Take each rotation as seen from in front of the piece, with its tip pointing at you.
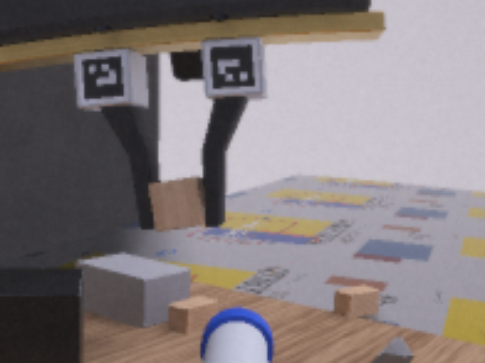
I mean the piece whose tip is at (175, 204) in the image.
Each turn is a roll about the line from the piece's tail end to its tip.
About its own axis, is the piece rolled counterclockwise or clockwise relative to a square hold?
counterclockwise
